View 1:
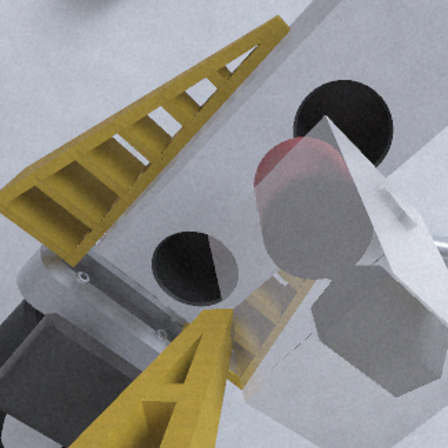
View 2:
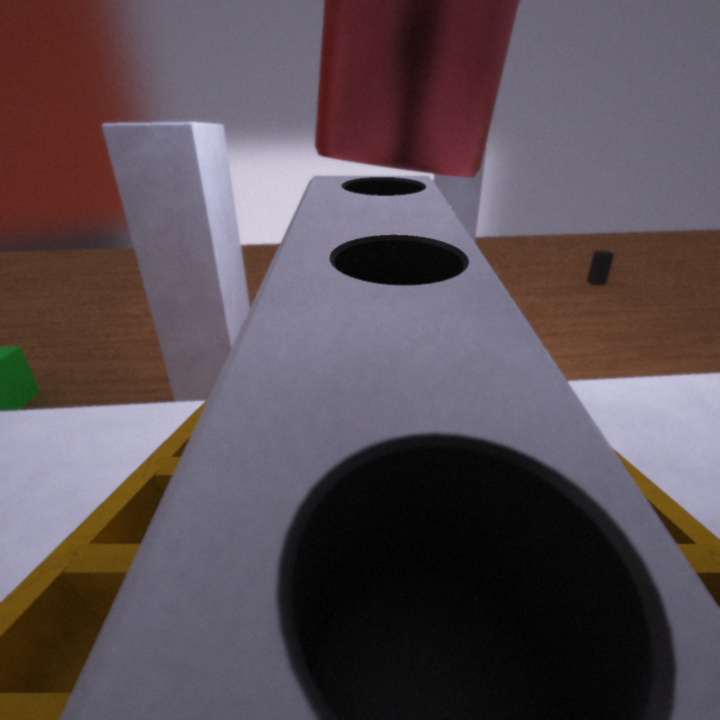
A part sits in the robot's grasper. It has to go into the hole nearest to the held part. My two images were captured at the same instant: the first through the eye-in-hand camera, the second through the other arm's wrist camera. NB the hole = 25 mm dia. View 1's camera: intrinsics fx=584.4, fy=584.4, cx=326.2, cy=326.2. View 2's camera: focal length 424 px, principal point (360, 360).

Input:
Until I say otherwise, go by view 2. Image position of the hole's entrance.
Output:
(398, 256)
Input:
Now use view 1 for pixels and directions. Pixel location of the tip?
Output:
(301, 183)
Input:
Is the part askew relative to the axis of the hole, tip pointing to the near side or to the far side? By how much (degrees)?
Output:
0 deg
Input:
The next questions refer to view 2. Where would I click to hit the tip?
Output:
(395, 165)
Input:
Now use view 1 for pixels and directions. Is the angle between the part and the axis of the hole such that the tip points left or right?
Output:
left
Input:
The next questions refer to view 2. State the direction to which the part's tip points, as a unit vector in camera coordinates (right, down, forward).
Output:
[-0.13, 0.88, 0.45]
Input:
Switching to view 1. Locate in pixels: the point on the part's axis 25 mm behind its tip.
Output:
(318, 228)
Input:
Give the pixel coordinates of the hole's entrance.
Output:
(343, 132)
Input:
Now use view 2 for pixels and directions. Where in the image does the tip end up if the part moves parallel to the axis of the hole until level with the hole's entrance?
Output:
(390, 282)
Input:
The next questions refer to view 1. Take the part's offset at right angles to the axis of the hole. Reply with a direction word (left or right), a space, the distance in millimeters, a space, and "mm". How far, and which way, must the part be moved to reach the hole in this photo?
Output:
right 10.3 mm
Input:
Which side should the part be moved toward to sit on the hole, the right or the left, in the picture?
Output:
right
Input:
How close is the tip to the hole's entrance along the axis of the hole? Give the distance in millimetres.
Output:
18.3 mm
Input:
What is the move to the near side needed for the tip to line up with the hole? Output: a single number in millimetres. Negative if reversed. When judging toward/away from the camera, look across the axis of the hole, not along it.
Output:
+7.1
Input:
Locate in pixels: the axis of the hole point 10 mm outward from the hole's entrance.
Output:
(343, 145)
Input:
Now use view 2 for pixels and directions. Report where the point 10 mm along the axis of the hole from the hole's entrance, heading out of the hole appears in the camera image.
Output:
(401, 203)
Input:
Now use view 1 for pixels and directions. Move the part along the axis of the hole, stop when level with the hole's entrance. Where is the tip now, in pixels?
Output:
(304, 157)
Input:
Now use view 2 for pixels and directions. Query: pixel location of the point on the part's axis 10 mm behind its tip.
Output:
(407, 84)
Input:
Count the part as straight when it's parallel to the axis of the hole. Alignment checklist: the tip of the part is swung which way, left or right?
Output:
left
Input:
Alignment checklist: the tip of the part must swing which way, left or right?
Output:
right
